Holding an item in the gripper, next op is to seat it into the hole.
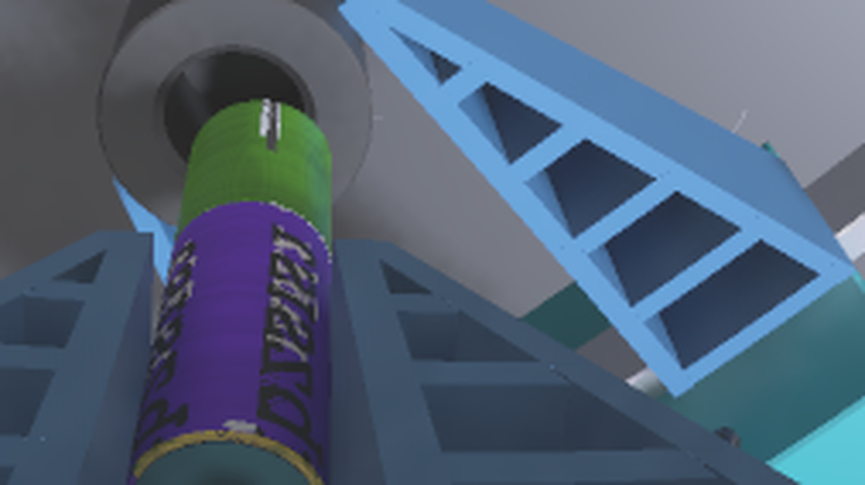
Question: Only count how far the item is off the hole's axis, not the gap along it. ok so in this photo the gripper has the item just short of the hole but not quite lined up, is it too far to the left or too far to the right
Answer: too far to the right
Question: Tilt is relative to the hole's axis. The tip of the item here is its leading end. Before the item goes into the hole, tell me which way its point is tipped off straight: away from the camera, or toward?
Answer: Toward
